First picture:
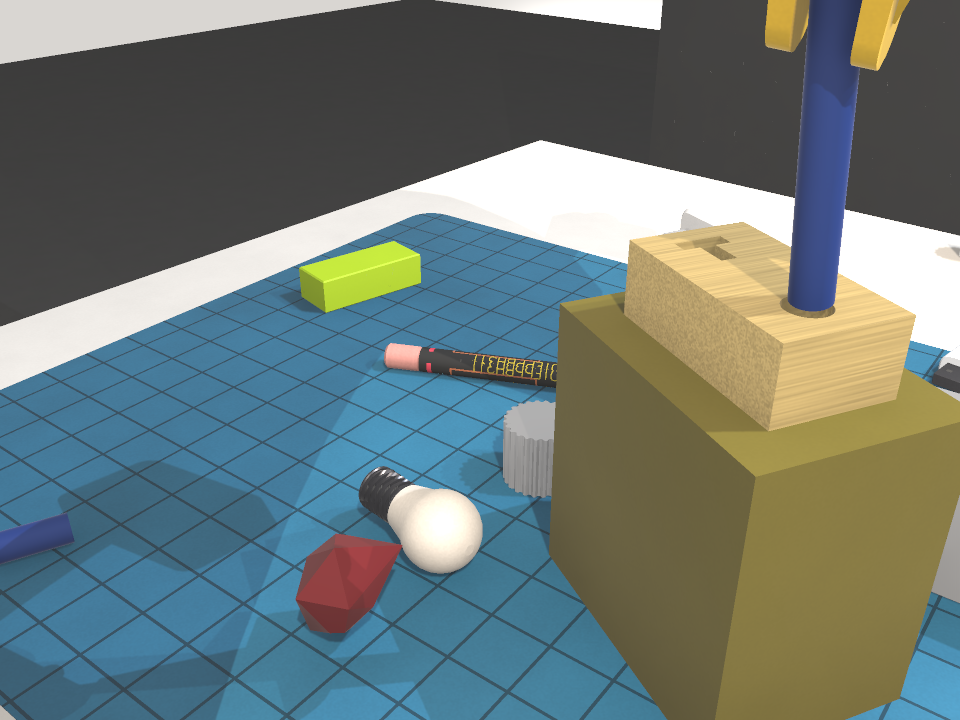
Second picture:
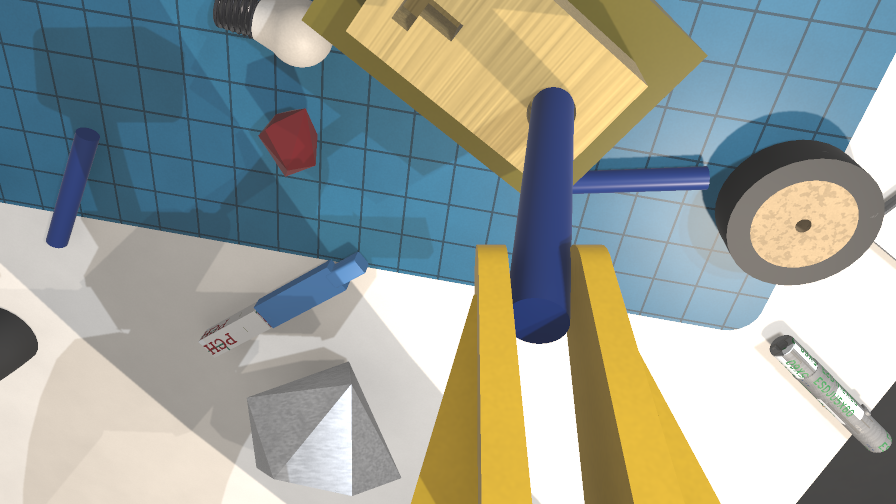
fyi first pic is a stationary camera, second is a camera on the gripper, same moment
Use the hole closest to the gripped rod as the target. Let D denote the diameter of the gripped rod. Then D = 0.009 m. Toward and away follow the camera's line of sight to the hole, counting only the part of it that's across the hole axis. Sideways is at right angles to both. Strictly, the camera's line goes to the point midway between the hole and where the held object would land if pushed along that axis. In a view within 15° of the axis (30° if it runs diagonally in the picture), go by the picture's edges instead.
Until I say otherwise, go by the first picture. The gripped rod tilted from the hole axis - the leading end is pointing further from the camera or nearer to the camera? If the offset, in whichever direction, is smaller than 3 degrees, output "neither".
further
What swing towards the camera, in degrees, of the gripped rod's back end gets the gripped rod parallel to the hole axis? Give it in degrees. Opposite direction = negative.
-8
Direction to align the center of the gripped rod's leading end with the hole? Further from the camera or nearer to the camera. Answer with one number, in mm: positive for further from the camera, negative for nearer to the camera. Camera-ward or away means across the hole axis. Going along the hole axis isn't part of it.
-1.8
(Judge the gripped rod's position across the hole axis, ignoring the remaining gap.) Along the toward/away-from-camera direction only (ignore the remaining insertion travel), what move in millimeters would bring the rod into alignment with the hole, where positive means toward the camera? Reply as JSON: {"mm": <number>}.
{"mm": 1.8}
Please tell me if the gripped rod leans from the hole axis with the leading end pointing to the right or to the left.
right
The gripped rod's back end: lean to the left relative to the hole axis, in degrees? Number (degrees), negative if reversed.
4
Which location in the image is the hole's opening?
(807, 306)
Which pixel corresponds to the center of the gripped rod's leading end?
(810, 299)
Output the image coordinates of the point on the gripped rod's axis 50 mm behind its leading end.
(833, 50)
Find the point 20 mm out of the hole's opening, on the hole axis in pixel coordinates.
(824, 211)
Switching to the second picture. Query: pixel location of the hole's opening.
(551, 113)
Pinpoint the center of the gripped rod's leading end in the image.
(552, 106)
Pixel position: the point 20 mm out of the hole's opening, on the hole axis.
(554, 148)
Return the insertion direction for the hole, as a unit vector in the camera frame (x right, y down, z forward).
[0.11, -0.52, 0.84]
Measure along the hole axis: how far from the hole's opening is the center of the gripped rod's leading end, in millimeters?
0.9 mm
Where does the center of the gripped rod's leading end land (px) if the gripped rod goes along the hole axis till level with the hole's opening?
(552, 105)
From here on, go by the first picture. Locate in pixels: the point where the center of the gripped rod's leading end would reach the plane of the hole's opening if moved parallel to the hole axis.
(810, 303)
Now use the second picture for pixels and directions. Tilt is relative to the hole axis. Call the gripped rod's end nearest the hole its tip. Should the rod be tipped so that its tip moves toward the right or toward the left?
Its tip should move toward the left.
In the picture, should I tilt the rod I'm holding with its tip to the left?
Yes
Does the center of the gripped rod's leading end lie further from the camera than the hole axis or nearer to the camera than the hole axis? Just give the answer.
nearer
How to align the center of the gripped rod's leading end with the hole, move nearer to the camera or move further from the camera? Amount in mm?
further, 1.8 mm
